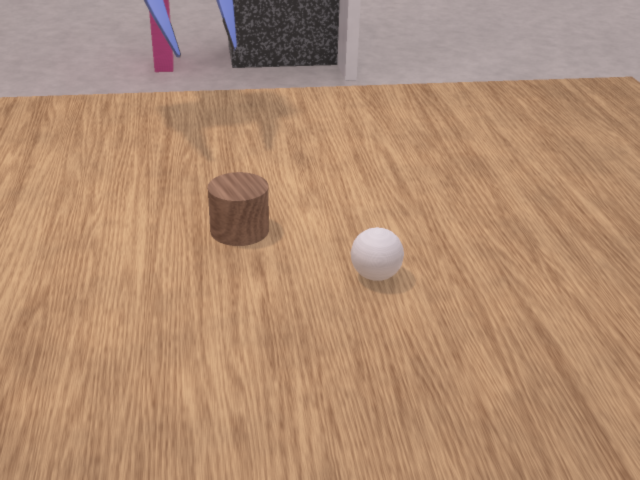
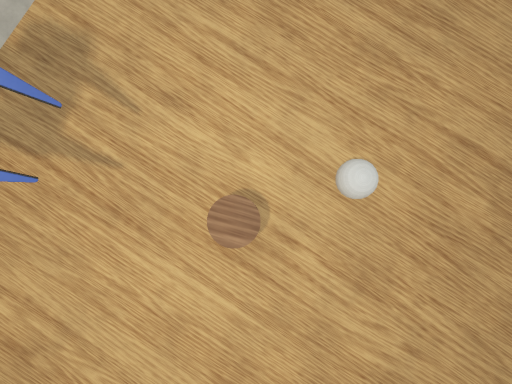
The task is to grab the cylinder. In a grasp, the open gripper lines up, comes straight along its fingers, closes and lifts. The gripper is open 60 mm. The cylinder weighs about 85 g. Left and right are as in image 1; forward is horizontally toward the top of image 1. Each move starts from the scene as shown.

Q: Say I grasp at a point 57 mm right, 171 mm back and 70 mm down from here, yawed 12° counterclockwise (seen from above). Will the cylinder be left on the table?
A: Yes

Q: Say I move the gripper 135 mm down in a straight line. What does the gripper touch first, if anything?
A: The table

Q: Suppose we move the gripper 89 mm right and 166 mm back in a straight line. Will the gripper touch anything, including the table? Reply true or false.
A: false

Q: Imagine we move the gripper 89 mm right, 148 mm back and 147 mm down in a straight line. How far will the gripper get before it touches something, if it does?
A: About 170 mm
